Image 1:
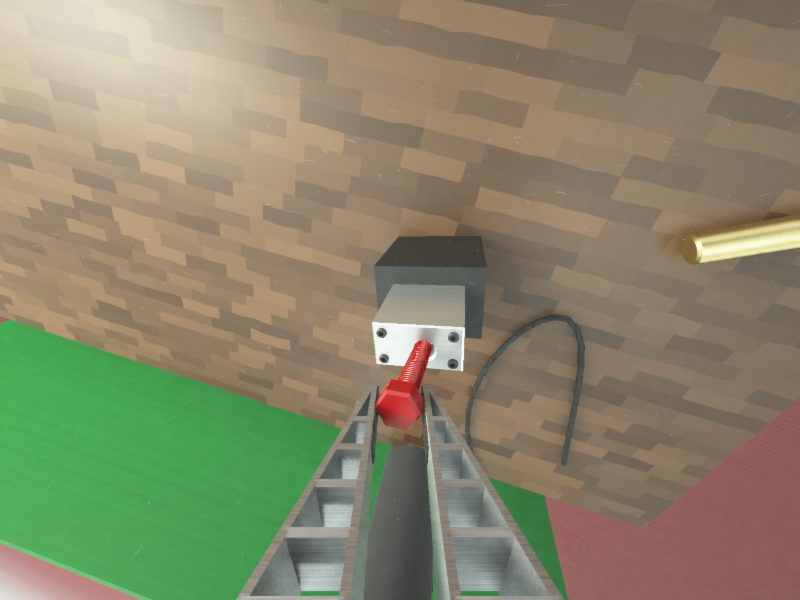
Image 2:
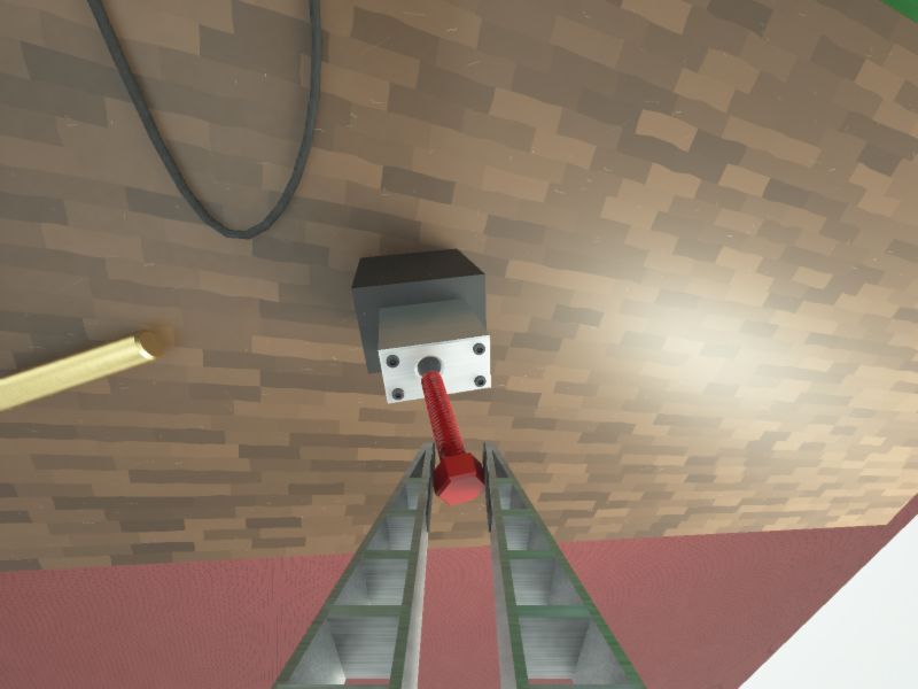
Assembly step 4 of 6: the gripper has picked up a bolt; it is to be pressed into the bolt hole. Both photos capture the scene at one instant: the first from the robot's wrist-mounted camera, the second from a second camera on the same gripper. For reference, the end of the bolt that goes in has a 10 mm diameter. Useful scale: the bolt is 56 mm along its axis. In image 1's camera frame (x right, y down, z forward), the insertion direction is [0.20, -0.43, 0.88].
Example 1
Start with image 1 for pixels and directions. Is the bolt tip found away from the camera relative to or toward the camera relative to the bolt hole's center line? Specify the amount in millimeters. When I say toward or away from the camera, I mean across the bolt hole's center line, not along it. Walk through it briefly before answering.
Image 1: leading end at (423, 347), bolt hole at (424, 351)
Image 2: leading end at (431, 379), bolt hole at (429, 368)
Let g be the gap along the axis, d the offset away from image 1's camera, and s the offset to the right in image 1
s ≈ -0.8 mm
In image 1 it looks -1.6 mm out along the axis: 0.59 g + 0.81 d = -1.6
In image 2 it looks 4.8 mm out along the axis: 0.5 g - 0.82 d - 0.27 s = 4.8
Solving: g = 2.7 mm, d = -3.9 mm
Answer: Toward, 3.9 mm

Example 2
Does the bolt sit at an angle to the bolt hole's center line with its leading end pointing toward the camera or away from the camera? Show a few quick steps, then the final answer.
If it were straight, the bolt would be seen about 36° from end-on
It's seen about 26° from end-on
Its back end leans 36 - 26 = 10° toward the camera, so its leading end points away from the camera
Answer: Away

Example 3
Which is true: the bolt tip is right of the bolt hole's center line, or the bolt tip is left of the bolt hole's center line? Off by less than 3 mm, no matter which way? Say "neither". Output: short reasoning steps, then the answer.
Leading end at (423, 347), bolt hole at (424, 351)
Gap along the axis ≈ 2.7 mm
Pushed straight in, it lands at (424, 345)
Its miss has a component of 1.5 px left
Scale that way ≈ 1.83 px/mm
Offset = 1.5 / 1.83 = 0.8 mm
Answer: neither

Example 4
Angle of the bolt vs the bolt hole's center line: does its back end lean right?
No
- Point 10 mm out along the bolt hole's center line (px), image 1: (421, 362)
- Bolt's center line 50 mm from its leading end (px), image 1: (400, 402)
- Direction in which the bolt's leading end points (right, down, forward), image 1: [0.25, -0.26, 0.93]
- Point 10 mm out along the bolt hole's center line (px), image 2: (432, 380)
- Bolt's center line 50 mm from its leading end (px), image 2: (458, 474)
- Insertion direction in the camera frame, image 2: [-0.20, -0.42, 0.88]
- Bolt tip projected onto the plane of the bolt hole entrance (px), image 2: (430, 376)
